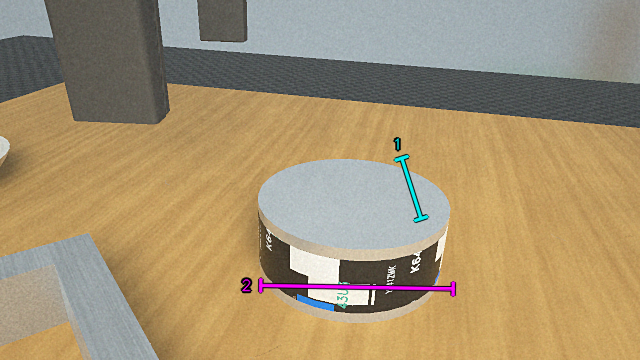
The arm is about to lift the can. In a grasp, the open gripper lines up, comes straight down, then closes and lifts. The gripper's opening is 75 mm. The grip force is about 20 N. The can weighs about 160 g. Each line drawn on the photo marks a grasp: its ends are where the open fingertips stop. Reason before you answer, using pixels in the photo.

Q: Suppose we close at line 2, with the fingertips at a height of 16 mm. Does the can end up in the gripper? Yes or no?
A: Open fingertips: (260, 285) and (453, 288)
Way in: clear.
The fingers overlap it by 19 mm from their tips.
They meet a corner or a slope.
That's too steep for friction to hold.
Answer: No
